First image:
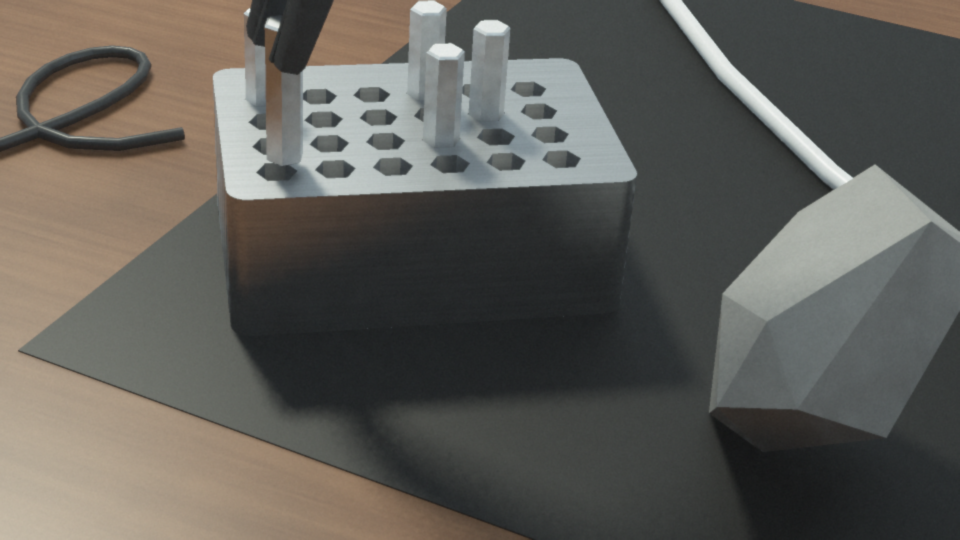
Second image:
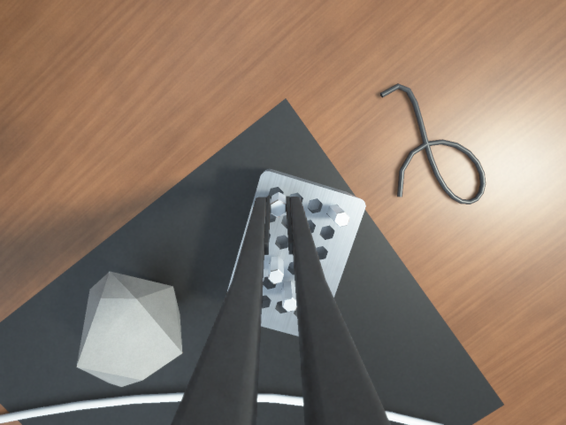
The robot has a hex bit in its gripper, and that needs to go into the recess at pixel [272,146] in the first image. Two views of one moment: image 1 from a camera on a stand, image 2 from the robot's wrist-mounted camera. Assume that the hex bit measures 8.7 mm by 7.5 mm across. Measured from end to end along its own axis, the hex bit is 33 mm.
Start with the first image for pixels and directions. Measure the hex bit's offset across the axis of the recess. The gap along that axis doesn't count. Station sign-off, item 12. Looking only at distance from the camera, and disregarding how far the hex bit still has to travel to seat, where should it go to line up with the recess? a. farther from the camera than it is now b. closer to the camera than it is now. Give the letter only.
a
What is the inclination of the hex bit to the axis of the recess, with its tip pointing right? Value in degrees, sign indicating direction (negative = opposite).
0
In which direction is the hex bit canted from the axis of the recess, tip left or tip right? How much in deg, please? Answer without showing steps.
0°
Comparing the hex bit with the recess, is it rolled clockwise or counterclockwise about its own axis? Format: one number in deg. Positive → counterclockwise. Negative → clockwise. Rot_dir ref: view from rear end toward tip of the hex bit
+17
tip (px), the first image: (285, 158)
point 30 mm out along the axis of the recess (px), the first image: (270, 24)
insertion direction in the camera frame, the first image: [-0.06, 0.84, 0.54]
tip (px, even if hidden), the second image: (278, 199)
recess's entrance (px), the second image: (295, 200)
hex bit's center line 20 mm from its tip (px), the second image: (278, 204)
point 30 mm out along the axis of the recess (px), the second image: (298, 208)
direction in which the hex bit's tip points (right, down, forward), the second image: [0.00, -0.17, 0.99]
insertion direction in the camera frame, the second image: [-0.01, -0.17, 0.98]
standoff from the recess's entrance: 2 mm
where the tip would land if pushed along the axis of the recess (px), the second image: (278, 198)
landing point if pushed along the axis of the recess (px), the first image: (285, 166)
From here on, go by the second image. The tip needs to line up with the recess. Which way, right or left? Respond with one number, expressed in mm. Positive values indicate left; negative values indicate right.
-10
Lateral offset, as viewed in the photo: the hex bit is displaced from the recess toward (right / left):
Left
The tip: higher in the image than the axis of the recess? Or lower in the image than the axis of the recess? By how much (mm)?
1 mm higher
